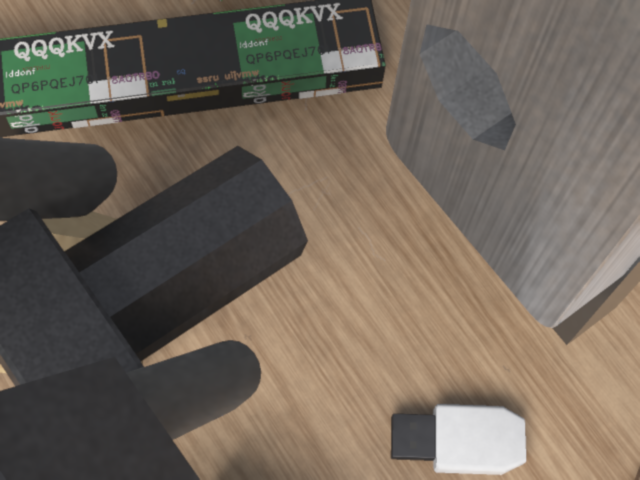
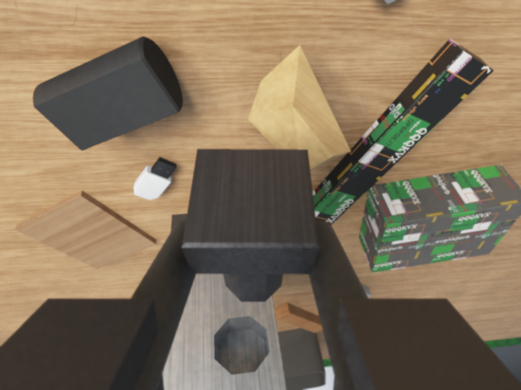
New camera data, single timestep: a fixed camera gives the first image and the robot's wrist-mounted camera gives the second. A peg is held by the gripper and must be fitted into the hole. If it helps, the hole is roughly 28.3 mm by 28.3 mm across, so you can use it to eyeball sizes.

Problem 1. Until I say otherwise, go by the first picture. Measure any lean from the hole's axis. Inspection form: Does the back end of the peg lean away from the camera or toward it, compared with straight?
The back end leans 3.7° toward the camera.
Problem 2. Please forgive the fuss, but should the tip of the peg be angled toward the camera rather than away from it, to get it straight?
Yes
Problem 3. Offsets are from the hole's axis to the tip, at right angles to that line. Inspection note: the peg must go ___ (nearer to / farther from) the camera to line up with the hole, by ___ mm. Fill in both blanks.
Nearer to, 18 mm
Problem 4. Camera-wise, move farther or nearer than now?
Nearer
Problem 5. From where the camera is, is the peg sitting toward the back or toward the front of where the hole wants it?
back
